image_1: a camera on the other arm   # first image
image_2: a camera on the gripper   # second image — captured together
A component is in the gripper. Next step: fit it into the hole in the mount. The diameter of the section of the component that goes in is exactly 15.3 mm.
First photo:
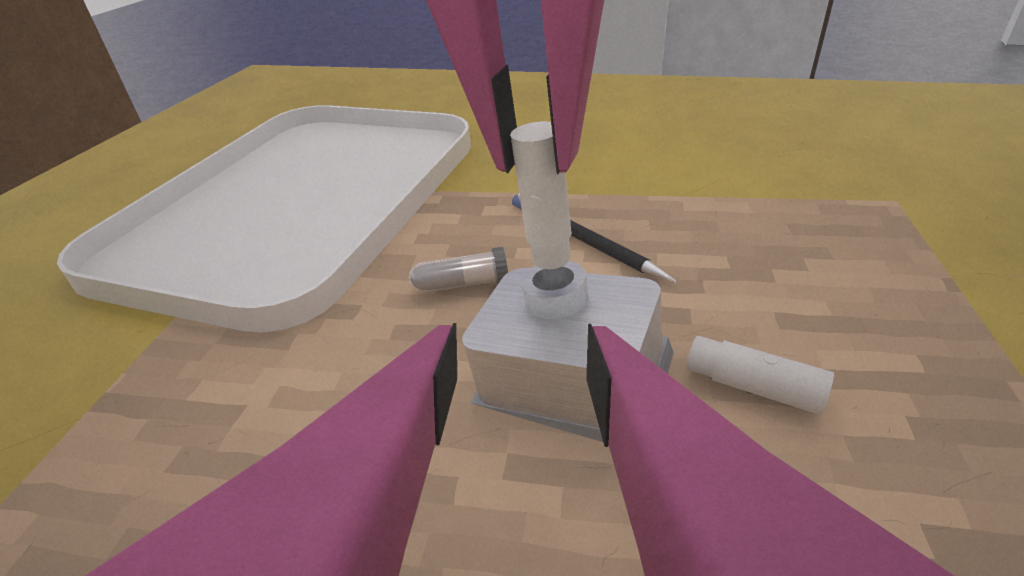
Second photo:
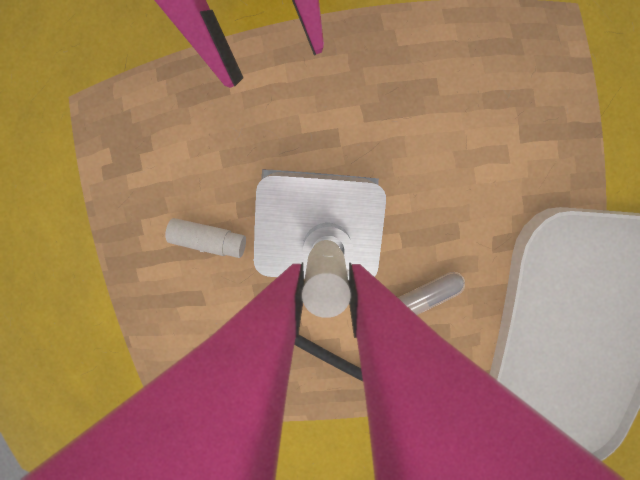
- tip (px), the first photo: [551, 258]
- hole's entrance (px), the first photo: [553, 278]
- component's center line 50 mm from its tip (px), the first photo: [536, 139]
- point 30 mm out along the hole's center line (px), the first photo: [542, 214]
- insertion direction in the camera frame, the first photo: [0.18, 0.80, 0.57]
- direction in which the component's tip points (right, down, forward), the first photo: [0.14, 0.80, 0.58]
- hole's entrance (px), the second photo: [328, 251]
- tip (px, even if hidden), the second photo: [326, 254]
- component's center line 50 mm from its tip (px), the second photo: [326, 292]
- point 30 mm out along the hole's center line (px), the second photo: [330, 270]
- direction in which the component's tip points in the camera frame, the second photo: [0.02, -0.25, 0.97]
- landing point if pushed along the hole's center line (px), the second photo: [325, 248]
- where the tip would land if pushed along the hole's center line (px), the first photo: [555, 280]

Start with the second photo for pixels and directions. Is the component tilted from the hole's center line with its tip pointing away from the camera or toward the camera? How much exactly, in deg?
0°

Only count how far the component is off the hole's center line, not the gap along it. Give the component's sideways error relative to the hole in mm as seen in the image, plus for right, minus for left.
-1.1 mm

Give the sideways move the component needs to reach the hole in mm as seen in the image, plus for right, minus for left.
+1.1 mm

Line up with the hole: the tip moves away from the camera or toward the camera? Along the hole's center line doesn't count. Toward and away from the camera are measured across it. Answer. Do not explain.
away

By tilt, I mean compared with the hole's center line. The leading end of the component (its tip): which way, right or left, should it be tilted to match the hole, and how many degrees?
Left, 2°

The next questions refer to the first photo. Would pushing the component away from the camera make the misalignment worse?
No

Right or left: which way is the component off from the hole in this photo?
It's off to the right.
